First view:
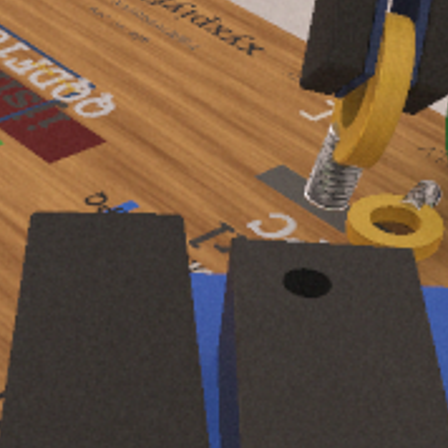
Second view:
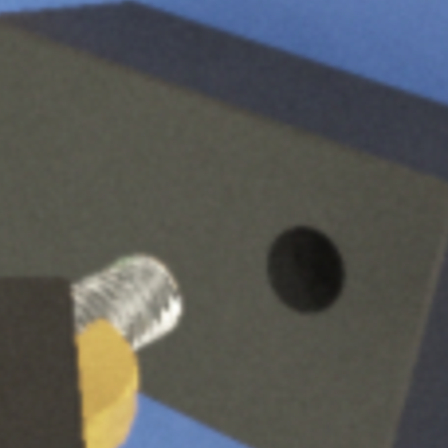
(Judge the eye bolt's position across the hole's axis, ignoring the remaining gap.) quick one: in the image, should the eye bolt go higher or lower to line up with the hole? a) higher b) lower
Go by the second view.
b
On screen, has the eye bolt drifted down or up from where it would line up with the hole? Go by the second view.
Up
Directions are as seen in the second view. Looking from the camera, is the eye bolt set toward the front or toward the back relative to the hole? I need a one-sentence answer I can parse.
It is set toward the back.
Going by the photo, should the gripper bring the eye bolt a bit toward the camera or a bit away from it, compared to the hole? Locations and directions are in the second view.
A bit toward the camera, 3.3 mm.
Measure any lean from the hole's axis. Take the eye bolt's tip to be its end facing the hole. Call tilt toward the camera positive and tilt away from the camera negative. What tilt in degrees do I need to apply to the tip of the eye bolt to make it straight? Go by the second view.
-7°
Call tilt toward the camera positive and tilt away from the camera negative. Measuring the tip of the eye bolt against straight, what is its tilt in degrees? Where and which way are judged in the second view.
+7°
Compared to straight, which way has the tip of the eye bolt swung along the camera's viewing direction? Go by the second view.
Toward the camera
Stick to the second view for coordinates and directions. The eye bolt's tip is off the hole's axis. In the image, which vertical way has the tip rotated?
Up
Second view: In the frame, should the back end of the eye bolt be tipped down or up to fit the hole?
up
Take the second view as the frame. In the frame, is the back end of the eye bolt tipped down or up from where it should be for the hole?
down
